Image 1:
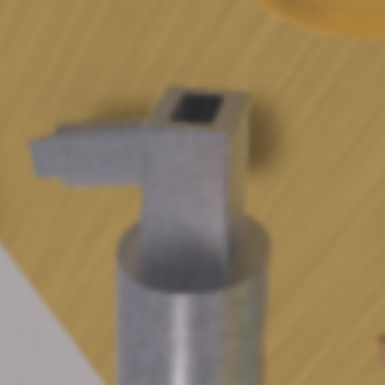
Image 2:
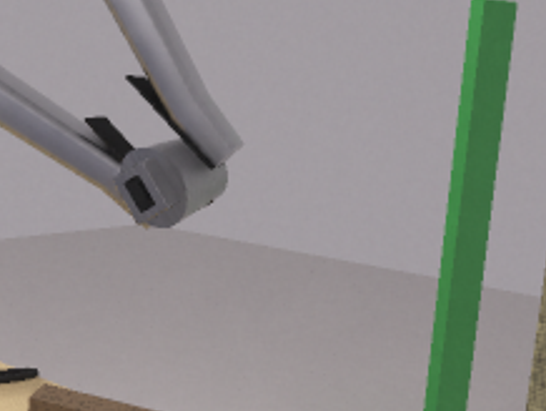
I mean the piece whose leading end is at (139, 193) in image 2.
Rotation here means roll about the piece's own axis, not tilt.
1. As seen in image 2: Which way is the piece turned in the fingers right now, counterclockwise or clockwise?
clockwise
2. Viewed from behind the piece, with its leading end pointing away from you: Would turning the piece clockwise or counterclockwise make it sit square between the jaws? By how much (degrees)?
clockwise, 13°
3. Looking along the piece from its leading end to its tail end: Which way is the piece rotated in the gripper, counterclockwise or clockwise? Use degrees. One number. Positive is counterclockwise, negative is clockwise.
-13
